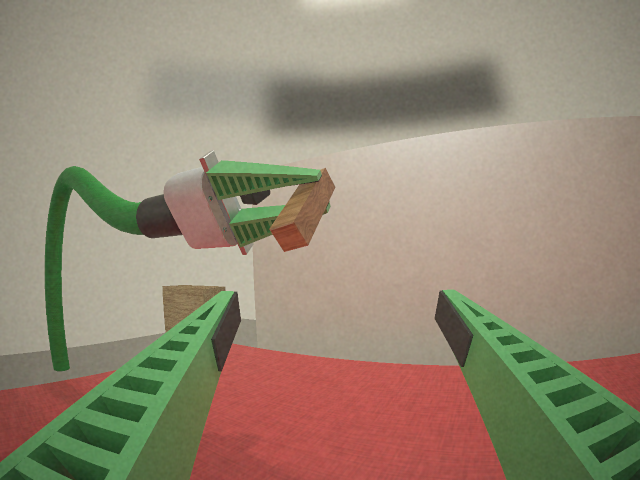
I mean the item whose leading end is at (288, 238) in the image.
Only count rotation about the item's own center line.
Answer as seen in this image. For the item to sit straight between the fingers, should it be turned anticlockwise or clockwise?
clockwise

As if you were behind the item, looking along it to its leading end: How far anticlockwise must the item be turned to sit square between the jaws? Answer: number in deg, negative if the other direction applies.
12.2

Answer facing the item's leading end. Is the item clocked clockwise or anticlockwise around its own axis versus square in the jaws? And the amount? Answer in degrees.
anticlockwise, 12.2°
